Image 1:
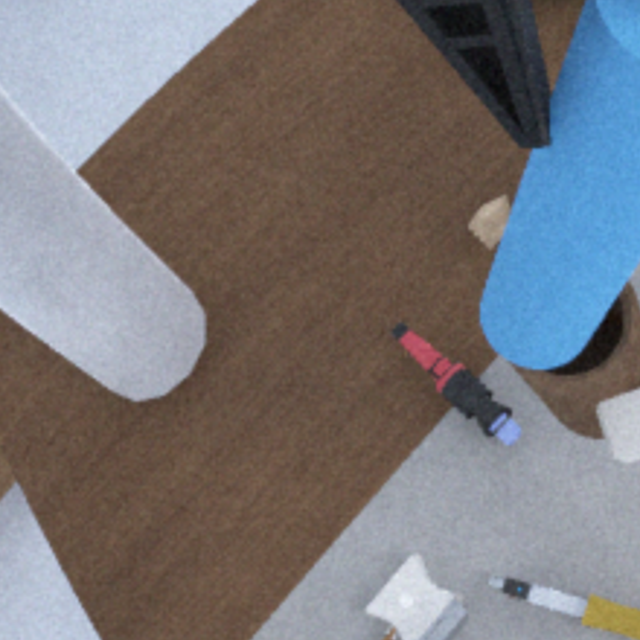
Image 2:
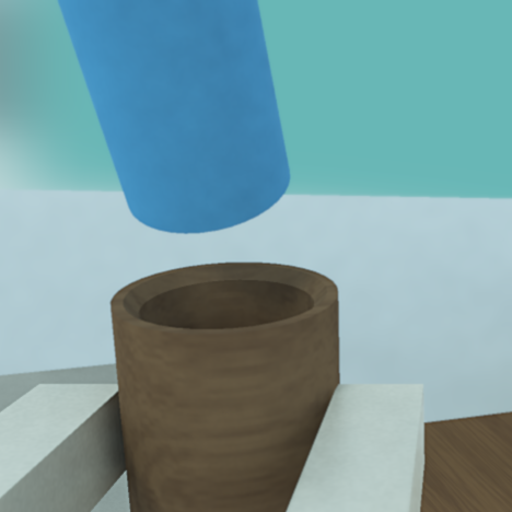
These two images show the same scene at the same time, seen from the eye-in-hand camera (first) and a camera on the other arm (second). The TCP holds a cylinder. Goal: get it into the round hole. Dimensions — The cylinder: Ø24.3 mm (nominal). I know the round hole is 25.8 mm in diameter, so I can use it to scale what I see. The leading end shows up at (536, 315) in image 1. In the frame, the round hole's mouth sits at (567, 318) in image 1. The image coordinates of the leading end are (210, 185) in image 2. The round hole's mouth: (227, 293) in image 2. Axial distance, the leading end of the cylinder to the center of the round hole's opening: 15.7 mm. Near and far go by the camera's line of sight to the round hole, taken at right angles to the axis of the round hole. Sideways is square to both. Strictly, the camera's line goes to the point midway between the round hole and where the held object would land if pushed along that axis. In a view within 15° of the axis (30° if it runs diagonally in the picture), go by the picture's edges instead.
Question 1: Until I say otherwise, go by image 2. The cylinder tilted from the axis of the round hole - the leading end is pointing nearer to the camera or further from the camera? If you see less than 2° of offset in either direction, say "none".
further
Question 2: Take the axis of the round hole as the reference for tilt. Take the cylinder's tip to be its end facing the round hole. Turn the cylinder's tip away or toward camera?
toward
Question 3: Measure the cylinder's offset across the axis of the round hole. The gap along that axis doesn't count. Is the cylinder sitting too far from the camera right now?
Yes
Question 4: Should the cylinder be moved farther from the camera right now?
No
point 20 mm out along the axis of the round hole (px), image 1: (549, 287)
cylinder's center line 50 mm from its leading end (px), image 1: (590, 203)
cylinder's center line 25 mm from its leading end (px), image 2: (169, 29)
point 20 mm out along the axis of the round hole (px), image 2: (220, 163)
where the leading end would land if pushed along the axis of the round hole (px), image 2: (215, 283)
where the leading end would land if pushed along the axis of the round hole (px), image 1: (551, 337)
